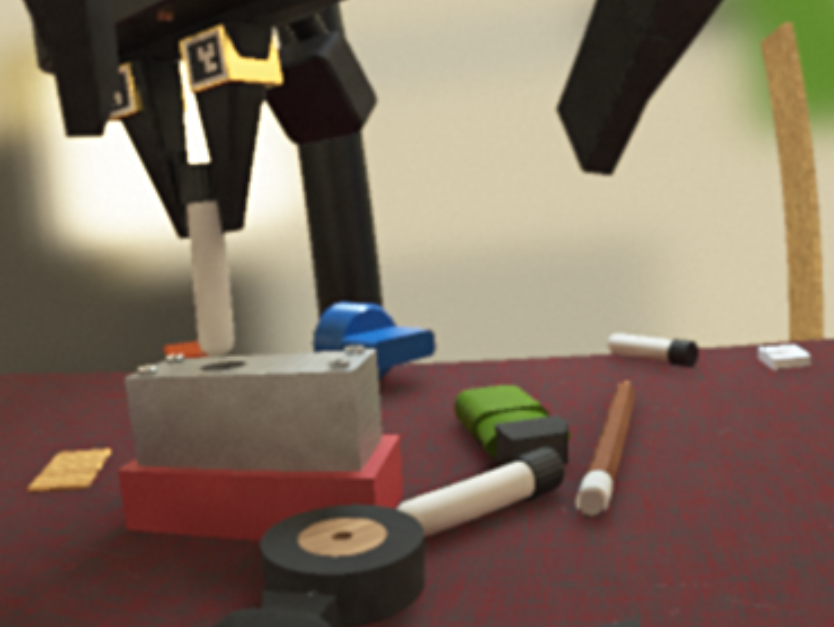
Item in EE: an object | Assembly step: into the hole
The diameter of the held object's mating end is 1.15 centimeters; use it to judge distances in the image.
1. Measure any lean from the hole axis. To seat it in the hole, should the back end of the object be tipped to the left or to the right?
left

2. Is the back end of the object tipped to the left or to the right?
right

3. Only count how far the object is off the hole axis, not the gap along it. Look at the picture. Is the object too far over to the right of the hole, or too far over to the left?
left

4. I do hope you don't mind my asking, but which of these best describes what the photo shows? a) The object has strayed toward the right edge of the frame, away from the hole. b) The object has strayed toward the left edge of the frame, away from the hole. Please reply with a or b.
b

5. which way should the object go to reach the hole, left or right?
right
